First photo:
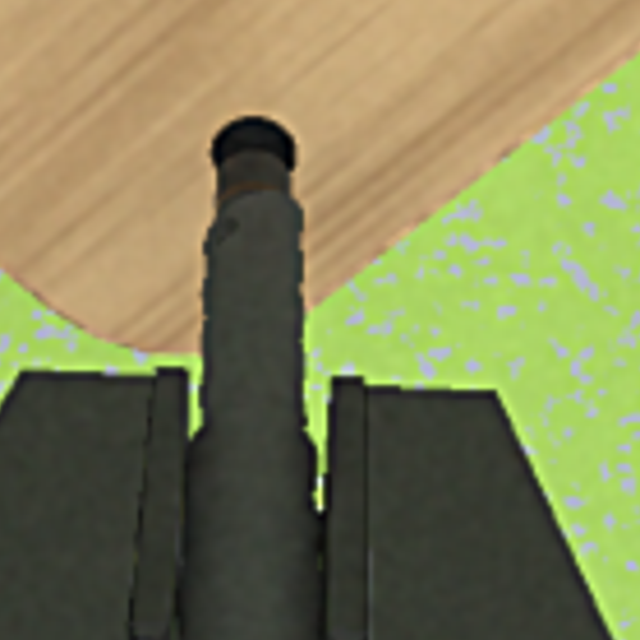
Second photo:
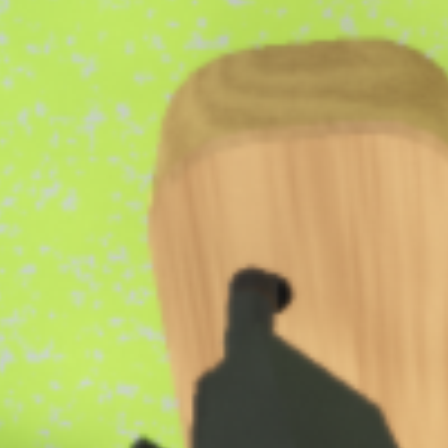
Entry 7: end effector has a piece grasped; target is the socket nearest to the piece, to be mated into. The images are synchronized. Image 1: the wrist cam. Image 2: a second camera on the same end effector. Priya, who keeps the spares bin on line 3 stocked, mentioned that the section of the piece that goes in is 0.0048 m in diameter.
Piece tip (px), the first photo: (253,181)
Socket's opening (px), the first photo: (254,154)
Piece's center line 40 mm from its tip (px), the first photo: (250,597)
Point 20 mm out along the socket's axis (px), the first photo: (244,338)
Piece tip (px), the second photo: (252,285)
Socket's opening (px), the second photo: (266,294)
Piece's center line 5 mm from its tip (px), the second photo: (250,312)
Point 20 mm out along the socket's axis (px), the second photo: (264,408)
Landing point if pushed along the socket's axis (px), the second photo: (252,284)
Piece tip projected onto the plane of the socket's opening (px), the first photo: (253,179)
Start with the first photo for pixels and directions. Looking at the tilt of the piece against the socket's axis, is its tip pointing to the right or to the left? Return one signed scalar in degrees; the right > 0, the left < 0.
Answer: -1
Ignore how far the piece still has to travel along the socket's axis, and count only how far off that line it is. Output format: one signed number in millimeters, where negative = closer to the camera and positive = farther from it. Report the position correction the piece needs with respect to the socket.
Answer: -1.9
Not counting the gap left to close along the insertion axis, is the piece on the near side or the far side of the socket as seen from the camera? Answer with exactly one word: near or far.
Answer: far
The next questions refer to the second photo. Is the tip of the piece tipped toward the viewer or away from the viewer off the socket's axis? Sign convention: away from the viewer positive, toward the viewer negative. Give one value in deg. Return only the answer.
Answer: -1
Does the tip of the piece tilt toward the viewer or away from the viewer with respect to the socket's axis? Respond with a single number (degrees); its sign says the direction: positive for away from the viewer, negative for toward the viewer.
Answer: -1
